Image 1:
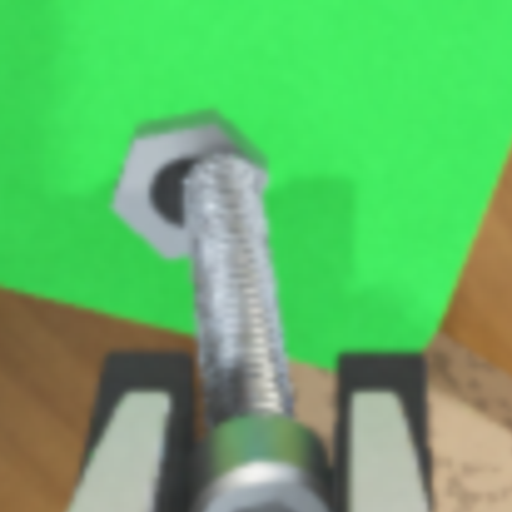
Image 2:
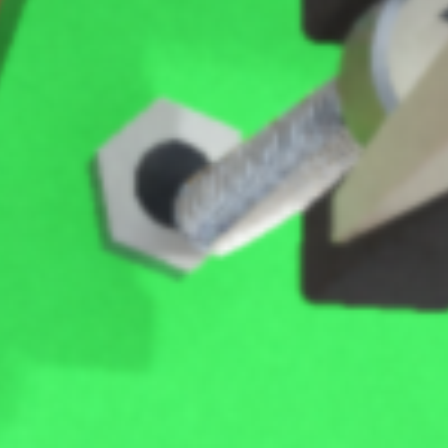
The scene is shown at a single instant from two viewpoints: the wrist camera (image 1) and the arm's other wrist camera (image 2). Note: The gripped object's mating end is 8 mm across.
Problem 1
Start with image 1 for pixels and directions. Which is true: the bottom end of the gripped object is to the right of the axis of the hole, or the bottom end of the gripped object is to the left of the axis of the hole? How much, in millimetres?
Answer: 3.3 mm right

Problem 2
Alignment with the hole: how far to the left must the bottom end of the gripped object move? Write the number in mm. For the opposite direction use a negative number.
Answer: +3.3

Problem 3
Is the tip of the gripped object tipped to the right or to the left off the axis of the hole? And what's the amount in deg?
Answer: 5.5° left

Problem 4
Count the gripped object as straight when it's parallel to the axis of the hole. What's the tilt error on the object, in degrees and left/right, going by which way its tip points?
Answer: 5.5° left

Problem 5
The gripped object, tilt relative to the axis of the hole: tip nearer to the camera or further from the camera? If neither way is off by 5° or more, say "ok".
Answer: ok

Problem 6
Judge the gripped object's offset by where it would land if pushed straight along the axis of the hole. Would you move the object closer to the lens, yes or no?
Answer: No

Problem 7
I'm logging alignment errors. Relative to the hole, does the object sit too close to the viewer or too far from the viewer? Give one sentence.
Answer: It sits too close to the viewer.
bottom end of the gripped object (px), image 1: [221, 185]
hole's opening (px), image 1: [190, 192]
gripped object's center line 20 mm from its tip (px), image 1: [235, 300]
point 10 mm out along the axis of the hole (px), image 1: [185, 245]
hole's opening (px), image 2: [176, 184]
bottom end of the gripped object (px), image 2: [212, 212]
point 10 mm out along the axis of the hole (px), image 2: [211, 150]
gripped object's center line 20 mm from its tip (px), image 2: [289, 163]
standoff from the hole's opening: 3.2 mm
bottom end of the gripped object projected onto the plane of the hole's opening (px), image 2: [201, 222]
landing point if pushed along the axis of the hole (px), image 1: [222, 169]

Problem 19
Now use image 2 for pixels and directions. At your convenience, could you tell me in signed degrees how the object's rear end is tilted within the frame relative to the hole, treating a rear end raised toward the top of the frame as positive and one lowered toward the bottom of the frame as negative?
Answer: -5.4°

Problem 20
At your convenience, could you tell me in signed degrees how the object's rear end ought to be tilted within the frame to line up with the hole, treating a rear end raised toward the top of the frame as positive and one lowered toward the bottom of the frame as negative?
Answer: +5.4°

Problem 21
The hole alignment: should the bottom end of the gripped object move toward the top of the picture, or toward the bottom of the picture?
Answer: up
